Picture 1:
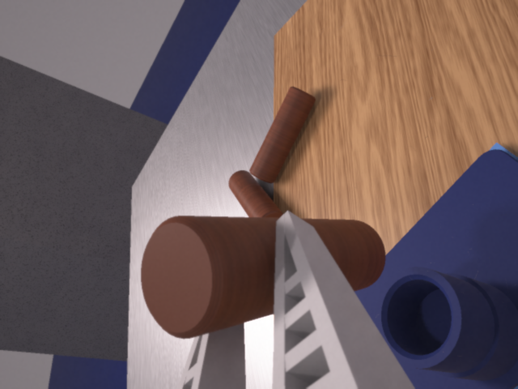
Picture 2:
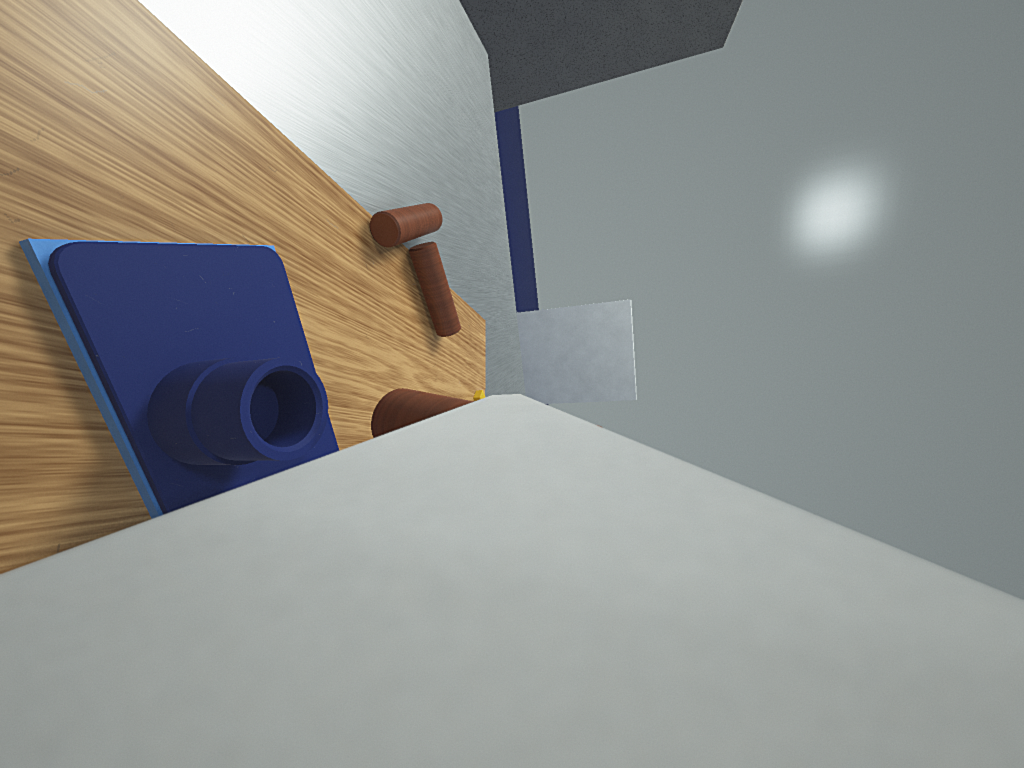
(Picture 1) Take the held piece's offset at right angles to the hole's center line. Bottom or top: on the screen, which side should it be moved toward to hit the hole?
bottom
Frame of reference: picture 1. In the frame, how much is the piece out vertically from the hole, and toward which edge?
18.4 mm, toward the top edge
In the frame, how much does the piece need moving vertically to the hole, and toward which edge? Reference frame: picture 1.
18.4 mm, toward the bottom edge
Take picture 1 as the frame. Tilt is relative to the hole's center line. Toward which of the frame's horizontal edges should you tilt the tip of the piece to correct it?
Toward the bottom edge
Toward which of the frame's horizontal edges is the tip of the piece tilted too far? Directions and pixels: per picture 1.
Toward the top edge
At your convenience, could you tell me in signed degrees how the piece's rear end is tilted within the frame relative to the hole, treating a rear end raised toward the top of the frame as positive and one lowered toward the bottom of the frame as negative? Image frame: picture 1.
-12°
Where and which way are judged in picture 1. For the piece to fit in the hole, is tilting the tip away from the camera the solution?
No
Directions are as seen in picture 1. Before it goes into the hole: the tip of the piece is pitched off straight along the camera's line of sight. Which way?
Away from the lens
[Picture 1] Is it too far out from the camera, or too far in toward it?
Too far out from the camera, 3.3 mm.
